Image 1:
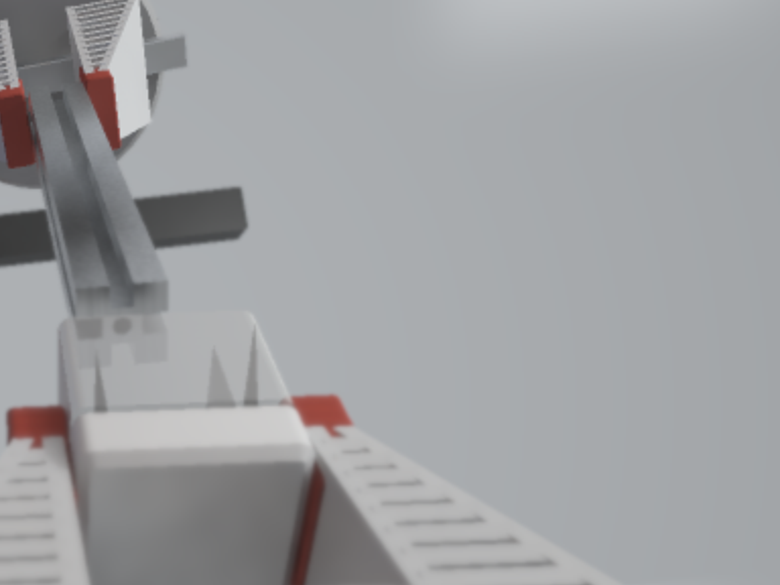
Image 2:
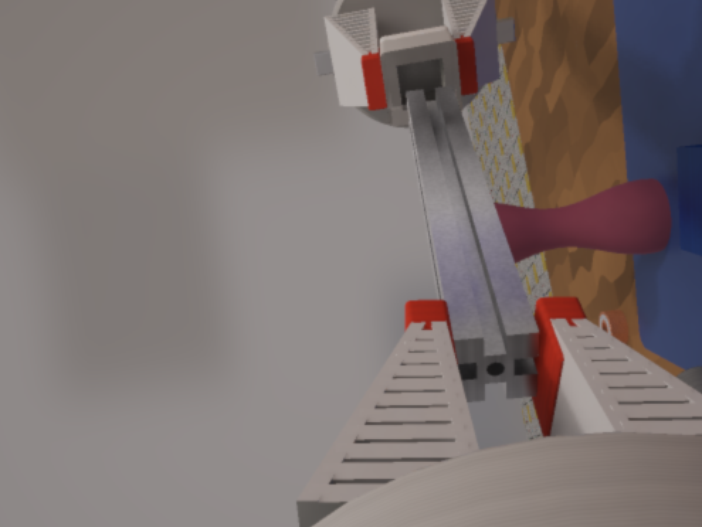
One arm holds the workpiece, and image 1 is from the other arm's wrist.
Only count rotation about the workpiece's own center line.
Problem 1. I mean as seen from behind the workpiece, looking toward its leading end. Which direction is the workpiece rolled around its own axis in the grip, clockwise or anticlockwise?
Anticlockwise

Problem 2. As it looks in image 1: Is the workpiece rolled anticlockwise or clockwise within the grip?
Clockwise

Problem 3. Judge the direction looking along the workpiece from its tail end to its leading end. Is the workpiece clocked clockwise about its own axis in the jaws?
No
